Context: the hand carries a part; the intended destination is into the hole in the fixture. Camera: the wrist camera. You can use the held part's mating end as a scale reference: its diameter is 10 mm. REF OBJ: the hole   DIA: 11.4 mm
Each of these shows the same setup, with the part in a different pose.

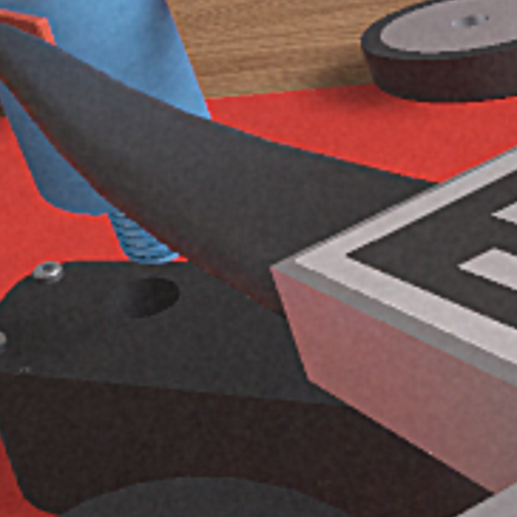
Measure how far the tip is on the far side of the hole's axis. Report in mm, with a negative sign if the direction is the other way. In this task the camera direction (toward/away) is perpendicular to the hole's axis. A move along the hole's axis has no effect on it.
-11.3

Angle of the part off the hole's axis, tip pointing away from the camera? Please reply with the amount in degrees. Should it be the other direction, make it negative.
9

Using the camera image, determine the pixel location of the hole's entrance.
(141, 297)

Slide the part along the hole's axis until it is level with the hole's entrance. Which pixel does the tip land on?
(187, 329)

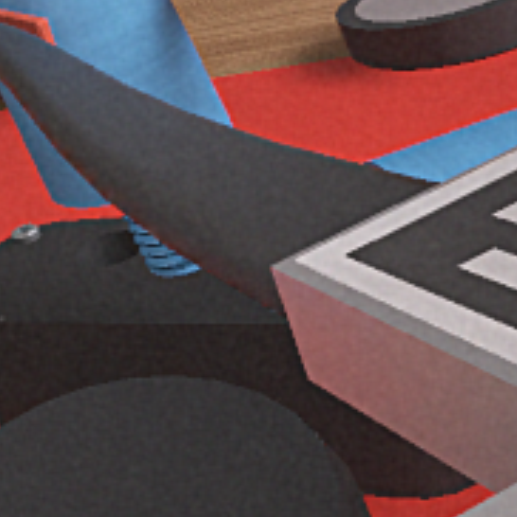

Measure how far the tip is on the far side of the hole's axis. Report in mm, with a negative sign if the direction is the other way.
-28.9

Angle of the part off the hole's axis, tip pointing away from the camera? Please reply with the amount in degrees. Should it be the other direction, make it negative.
-2

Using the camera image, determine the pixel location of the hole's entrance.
(110, 248)

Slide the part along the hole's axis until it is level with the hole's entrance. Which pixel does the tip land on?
(211, 321)

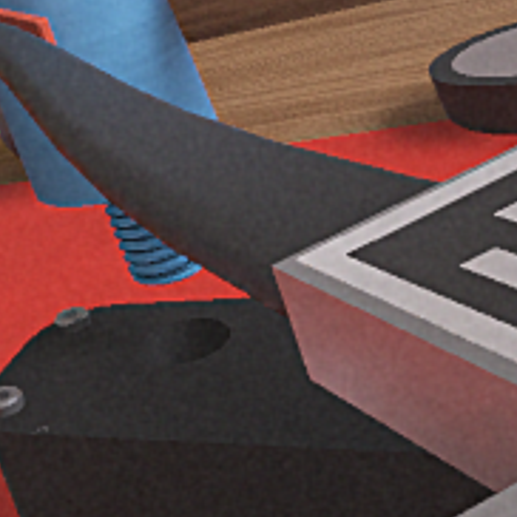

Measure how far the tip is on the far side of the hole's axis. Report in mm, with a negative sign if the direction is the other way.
3.7

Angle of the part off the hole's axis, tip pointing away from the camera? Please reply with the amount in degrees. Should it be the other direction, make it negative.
0

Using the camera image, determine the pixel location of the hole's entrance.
(183, 340)

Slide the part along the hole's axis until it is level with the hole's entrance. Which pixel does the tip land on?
(192, 324)

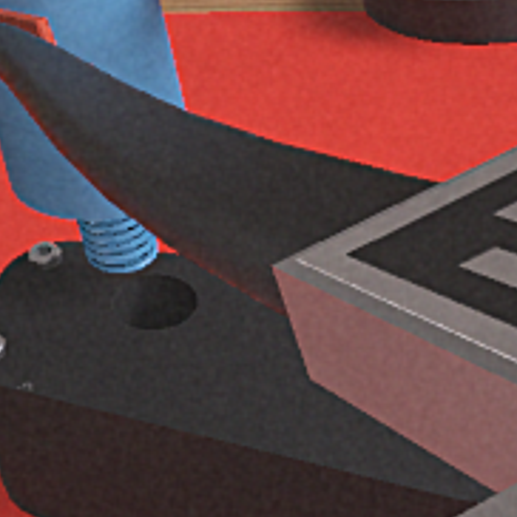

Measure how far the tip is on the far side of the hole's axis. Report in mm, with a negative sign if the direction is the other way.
3.6

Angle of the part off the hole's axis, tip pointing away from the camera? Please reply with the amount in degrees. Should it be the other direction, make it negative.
0

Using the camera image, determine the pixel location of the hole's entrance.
(153, 301)

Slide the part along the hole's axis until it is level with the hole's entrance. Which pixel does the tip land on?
(130, 286)

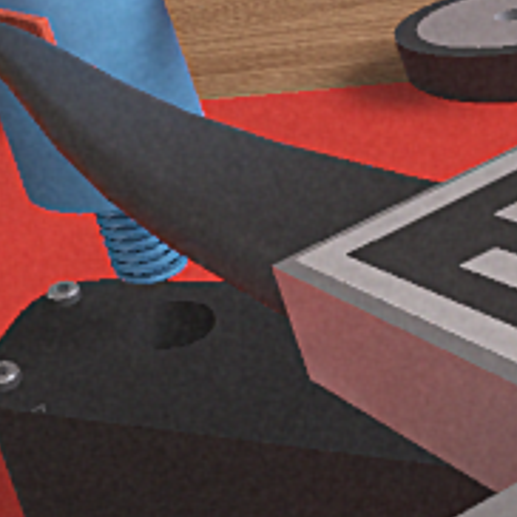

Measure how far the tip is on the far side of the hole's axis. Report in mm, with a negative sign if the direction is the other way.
0.0

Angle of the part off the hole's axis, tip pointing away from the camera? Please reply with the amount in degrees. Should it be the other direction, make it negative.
0

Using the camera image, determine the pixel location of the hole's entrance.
(171, 324)

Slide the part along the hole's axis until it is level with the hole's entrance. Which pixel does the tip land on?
(171, 324)

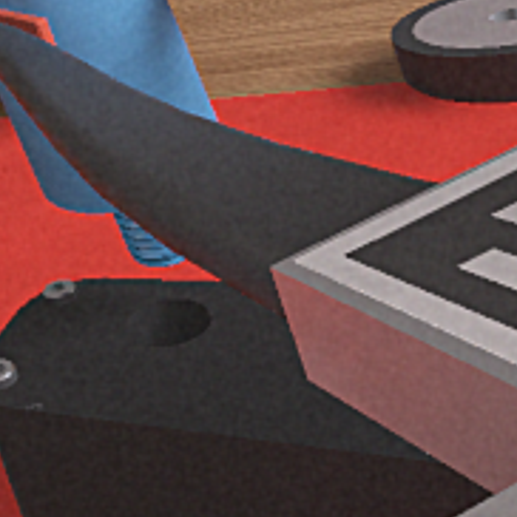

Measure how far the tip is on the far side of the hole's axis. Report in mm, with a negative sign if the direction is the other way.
3.9

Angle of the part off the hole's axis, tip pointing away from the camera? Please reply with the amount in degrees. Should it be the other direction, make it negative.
7

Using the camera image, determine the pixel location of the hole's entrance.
(167, 322)

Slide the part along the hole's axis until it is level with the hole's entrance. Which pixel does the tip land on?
(185, 302)

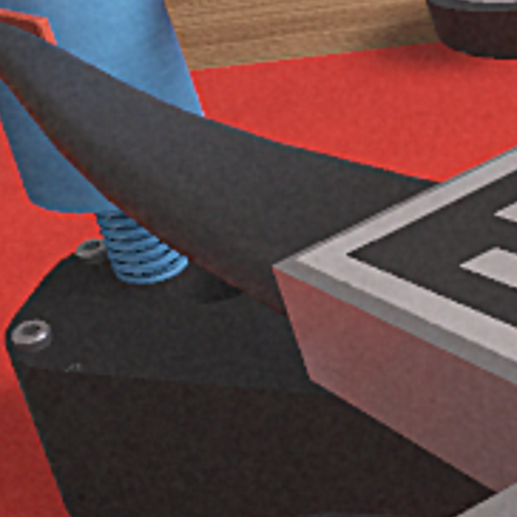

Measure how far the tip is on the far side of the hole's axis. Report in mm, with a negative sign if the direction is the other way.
6.1

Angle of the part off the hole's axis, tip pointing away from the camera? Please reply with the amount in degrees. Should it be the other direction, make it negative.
0

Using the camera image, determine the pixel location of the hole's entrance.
(212, 278)

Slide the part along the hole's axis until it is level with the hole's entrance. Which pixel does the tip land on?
(151, 267)

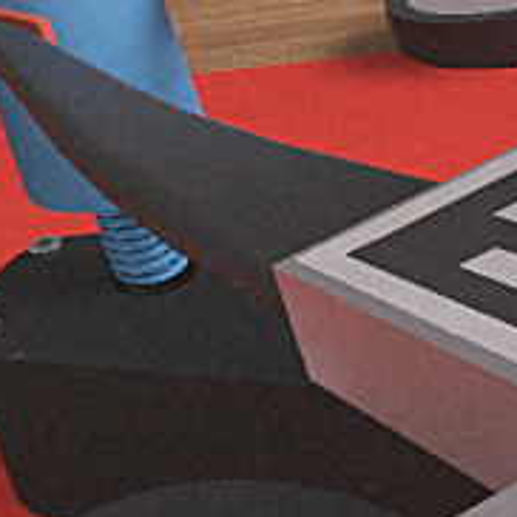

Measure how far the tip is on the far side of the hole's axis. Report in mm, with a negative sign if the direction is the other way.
0.4

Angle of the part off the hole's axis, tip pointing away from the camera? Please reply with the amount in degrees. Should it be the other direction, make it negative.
0

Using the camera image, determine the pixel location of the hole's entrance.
(152, 273)

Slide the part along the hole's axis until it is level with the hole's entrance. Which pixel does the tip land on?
(152, 271)
